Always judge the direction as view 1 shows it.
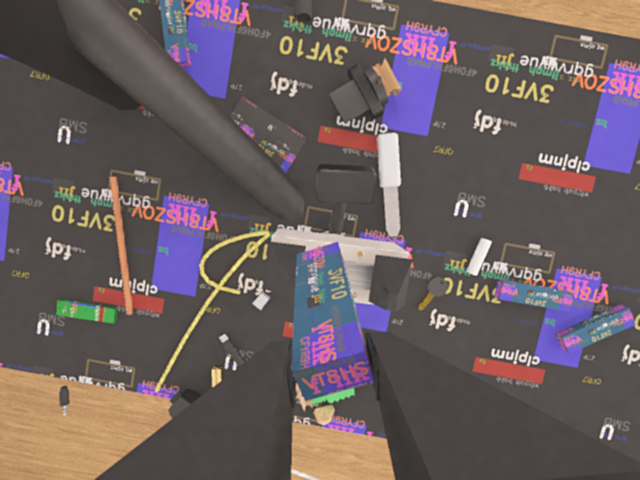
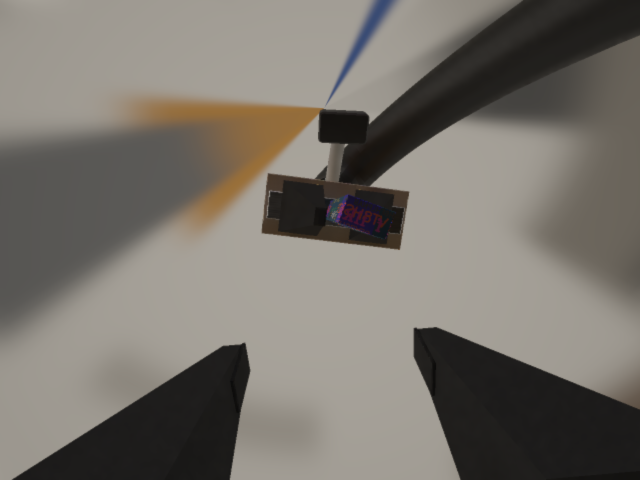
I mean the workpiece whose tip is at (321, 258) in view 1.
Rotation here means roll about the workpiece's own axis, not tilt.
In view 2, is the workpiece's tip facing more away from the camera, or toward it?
Toward

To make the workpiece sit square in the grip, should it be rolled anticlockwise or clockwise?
Clockwise

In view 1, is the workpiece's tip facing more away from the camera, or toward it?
Away
